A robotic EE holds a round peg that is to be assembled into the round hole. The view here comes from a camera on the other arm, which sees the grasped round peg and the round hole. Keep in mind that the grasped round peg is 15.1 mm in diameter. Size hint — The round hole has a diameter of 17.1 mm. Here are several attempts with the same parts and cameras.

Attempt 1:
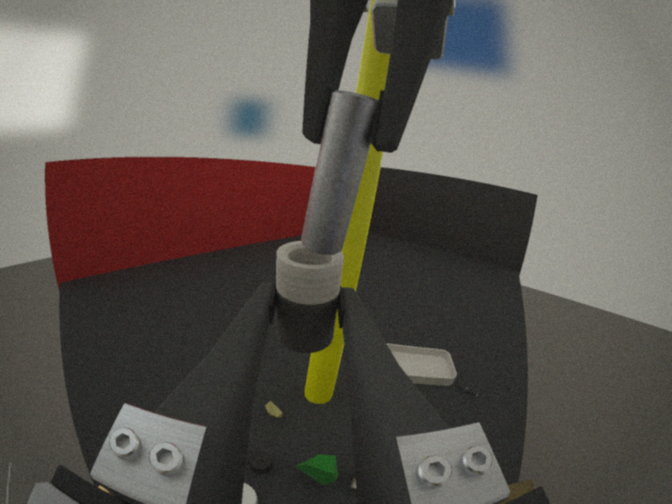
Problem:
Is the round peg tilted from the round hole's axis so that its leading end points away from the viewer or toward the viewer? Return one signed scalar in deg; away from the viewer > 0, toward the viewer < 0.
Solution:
+5
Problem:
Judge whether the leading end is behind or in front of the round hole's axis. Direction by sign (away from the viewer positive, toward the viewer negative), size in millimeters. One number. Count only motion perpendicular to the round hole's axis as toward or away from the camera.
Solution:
-4
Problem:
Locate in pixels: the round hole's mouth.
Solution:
(310, 253)

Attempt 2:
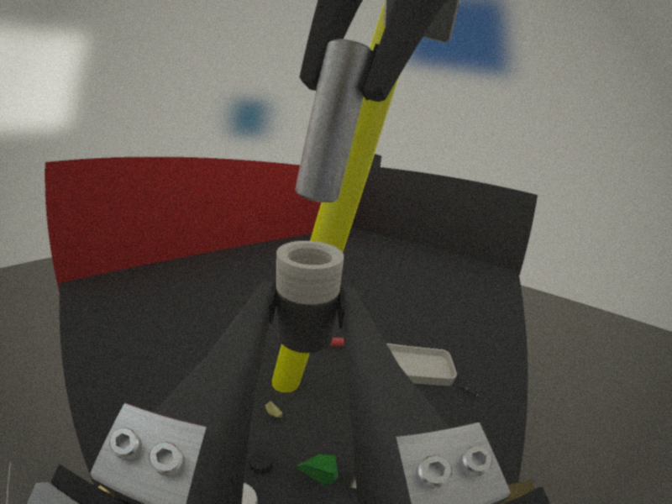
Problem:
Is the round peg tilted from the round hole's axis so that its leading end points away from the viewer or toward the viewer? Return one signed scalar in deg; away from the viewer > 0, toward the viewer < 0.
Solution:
+4
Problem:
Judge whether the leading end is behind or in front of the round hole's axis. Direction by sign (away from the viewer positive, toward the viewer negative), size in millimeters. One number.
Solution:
-3
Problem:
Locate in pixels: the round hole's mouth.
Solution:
(310, 253)

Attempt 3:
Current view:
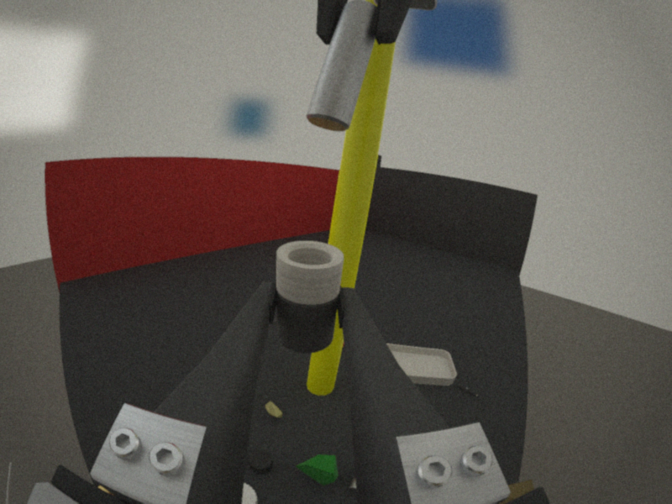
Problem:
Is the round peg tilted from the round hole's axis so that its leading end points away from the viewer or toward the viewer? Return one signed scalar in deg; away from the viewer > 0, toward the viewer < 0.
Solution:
-12
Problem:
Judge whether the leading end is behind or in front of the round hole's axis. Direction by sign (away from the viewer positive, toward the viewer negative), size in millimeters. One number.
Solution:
-1
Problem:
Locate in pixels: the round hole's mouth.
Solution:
(310, 253)

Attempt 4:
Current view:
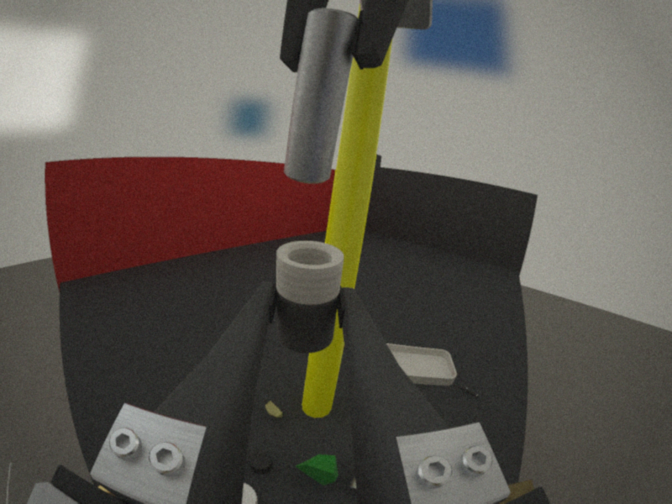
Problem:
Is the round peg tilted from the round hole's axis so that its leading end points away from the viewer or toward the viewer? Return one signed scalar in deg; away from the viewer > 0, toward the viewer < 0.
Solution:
+12
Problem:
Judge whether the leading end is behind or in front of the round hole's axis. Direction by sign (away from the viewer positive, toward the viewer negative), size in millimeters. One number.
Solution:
-5
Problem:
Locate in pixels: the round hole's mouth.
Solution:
(310, 253)

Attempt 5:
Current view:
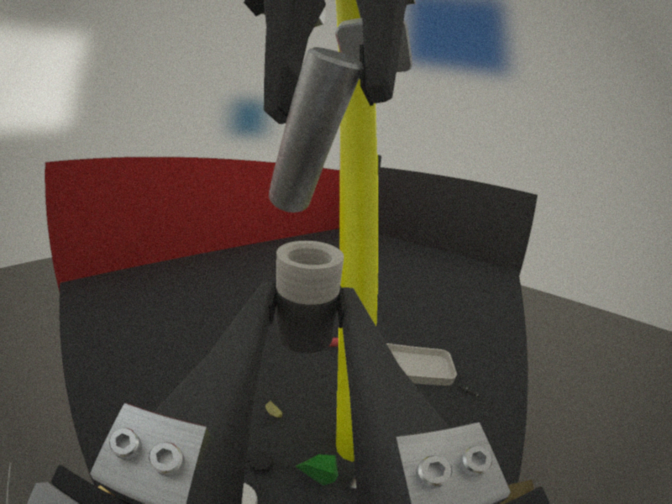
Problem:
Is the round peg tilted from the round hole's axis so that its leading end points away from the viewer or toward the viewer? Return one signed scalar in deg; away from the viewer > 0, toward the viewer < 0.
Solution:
+29
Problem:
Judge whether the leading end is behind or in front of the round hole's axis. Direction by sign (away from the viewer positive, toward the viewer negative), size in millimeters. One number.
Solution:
+2
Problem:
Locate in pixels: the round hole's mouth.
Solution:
(310, 253)

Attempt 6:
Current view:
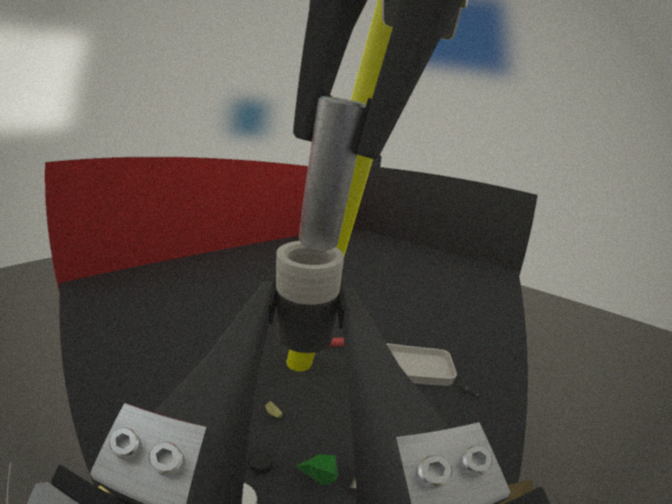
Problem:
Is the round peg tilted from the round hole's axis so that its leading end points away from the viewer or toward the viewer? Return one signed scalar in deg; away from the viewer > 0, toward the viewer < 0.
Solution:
+12
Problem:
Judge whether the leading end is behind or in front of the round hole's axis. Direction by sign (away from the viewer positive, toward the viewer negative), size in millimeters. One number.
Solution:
+3
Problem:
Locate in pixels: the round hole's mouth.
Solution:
(310, 253)

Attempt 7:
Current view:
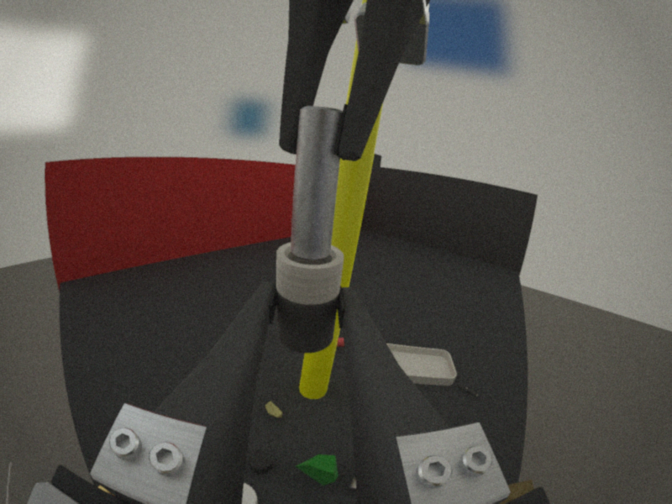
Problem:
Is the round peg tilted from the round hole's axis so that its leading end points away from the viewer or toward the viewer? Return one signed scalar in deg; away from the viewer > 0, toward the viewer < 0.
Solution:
0
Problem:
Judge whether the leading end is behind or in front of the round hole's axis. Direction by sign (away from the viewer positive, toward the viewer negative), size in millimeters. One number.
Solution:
0
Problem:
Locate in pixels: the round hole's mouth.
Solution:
(310, 253)

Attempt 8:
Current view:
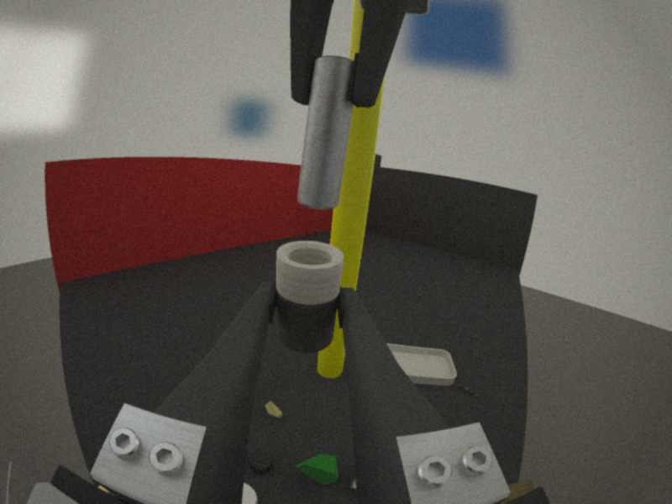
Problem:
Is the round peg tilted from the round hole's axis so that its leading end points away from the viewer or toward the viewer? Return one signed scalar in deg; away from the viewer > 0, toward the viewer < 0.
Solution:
+1
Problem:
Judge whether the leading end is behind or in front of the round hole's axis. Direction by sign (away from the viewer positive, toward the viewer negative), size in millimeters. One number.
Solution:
+2
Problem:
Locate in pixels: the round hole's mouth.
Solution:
(310, 253)
